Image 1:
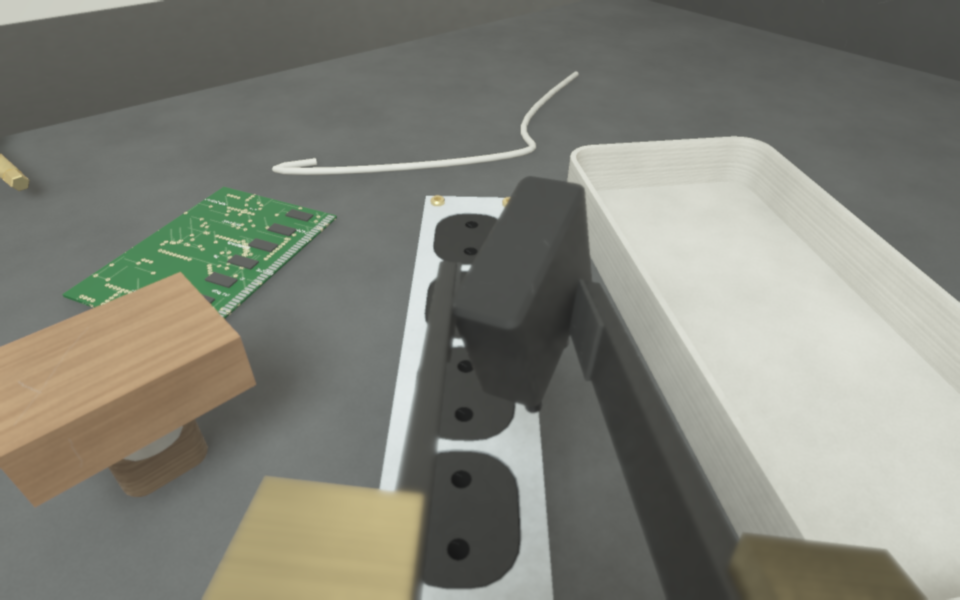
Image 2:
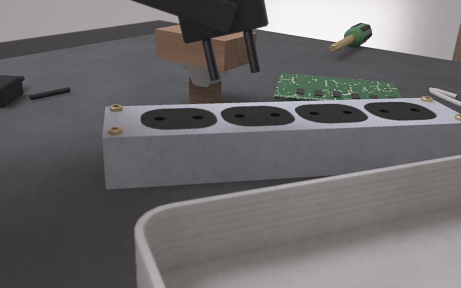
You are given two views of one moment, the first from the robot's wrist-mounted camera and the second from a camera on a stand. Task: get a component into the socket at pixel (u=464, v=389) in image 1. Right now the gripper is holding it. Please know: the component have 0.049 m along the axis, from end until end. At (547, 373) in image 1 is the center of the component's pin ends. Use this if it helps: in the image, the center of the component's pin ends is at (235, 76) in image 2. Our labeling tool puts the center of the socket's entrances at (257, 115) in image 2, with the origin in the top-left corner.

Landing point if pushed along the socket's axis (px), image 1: (538, 439)
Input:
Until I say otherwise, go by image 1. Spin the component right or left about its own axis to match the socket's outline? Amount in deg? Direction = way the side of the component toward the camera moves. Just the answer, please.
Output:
Right, 26 deg
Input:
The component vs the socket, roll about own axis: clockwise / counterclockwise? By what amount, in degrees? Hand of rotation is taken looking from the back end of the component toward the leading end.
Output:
Clockwise, 26 deg
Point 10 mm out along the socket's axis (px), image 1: (465, 366)
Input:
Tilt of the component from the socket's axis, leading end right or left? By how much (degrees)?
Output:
Right, 11 deg
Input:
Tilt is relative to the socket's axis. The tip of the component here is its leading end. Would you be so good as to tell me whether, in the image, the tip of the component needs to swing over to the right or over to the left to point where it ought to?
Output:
It needs to swing 11° over to the left.
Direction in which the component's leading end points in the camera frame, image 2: [0.21, 0.95, 0.23]
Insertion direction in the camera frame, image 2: [-0.04, 0.92, 0.40]
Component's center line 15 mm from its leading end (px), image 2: (228, 42)
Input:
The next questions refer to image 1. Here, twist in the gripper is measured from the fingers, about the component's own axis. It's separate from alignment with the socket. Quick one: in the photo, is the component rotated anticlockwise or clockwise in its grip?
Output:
It's rotated clockwise in its grip.
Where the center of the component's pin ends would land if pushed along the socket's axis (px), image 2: (232, 132)
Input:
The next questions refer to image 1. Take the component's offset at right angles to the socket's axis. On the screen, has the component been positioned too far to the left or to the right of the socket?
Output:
It has been positioned too far to the right.
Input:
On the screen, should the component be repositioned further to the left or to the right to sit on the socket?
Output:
It should be repositioned further to the left.
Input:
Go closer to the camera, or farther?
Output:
Farther.
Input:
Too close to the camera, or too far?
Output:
Too close.
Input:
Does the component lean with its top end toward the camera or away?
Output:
toward
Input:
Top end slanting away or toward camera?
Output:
toward
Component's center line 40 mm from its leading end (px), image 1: (526, 272)
